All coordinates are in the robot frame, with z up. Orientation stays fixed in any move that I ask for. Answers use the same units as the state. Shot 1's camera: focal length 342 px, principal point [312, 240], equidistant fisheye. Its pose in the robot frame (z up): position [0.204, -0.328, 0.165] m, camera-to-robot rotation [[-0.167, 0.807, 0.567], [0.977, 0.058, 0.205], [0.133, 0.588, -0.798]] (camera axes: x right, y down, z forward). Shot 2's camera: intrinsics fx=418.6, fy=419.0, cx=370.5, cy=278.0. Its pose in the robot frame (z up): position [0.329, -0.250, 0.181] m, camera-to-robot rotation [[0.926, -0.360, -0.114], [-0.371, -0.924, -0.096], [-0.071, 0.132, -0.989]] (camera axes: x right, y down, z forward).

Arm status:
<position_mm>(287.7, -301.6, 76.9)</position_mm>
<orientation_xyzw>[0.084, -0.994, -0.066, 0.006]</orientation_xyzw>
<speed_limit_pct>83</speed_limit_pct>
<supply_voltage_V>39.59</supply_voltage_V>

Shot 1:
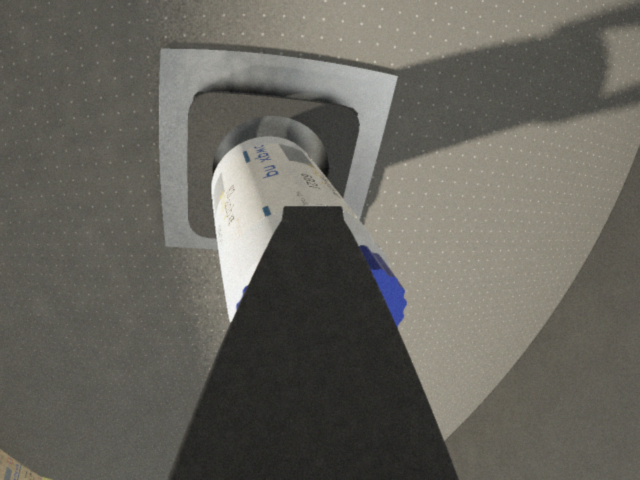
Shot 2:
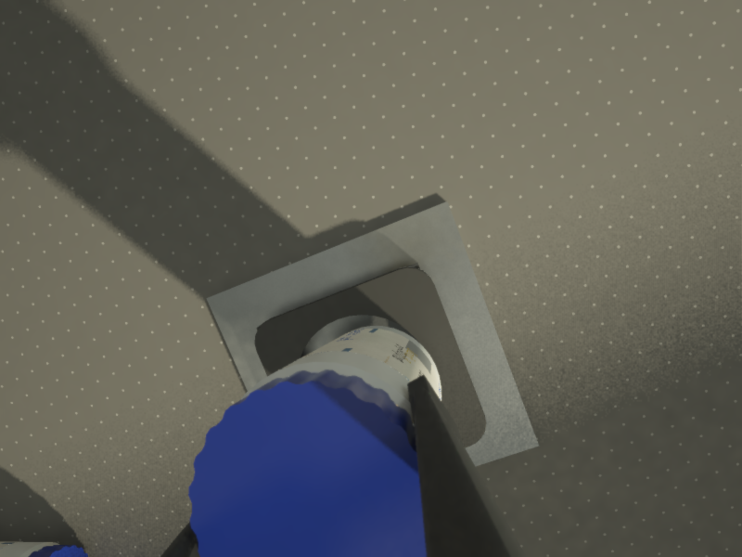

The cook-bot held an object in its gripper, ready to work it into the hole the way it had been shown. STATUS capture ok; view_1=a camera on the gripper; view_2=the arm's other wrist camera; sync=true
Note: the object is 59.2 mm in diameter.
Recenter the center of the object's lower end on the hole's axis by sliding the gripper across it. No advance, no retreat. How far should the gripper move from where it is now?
(-6.1, 3.2, 0.0)
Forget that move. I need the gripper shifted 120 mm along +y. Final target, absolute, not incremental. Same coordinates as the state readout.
(287.7, -181.6, 76.9)
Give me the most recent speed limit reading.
83%
